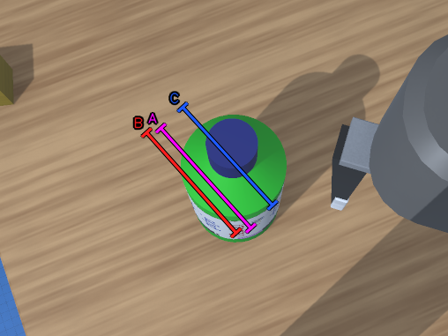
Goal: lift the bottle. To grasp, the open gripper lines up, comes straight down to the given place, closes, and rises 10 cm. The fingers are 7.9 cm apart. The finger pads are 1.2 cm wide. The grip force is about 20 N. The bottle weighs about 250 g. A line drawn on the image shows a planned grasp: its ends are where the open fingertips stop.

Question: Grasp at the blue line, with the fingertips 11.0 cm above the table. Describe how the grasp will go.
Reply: It's held firmly, and lifts cleanly.
